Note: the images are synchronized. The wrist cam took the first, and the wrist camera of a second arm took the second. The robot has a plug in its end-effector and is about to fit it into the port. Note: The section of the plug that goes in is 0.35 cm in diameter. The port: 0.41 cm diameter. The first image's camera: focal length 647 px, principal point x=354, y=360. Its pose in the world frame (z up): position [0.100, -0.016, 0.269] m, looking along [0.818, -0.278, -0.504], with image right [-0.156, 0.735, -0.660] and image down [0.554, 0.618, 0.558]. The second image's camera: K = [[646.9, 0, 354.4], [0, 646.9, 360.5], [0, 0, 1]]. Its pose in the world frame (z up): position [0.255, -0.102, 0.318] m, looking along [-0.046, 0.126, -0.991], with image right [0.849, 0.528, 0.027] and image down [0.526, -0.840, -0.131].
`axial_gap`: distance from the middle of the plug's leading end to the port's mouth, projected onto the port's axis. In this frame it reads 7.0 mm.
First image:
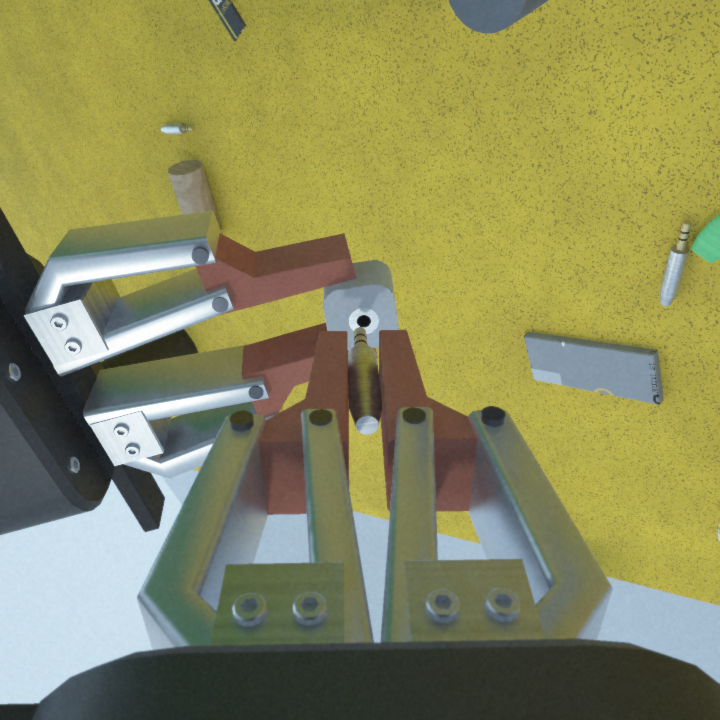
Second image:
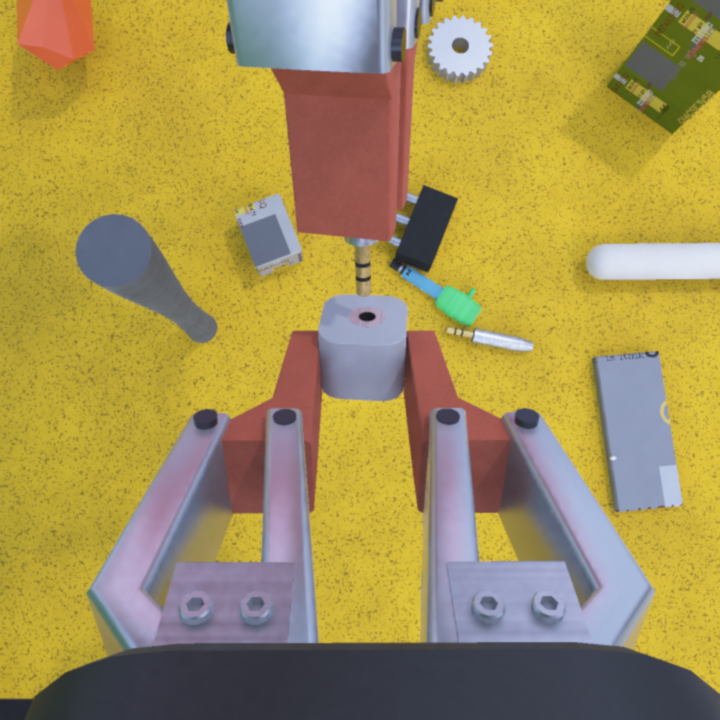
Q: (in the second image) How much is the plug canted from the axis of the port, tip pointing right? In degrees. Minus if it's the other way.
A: +2

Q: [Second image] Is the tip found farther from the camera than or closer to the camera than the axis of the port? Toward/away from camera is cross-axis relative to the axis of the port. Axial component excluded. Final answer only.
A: Closer

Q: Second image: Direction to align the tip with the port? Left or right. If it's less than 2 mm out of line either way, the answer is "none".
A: none

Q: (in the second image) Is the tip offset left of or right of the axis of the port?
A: Left

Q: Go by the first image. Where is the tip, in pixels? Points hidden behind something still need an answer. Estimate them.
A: x=359, y=331

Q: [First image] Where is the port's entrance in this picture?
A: x=363, y=321

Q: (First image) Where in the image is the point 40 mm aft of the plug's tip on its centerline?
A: x=366, y=416

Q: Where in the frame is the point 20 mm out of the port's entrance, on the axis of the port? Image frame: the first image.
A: x=365, y=358

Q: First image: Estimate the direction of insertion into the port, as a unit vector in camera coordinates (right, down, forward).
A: [-0.01, -0.54, 0.84]

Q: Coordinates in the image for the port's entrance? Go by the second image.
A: x=367, y=316

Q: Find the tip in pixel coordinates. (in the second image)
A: x=363, y=294

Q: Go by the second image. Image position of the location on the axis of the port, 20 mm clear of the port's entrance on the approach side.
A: x=367, y=240

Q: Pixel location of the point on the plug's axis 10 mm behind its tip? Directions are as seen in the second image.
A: x=362, y=254

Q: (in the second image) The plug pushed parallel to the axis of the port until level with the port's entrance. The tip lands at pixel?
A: x=363, y=319

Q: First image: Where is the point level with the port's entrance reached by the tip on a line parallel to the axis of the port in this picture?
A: x=359, y=319
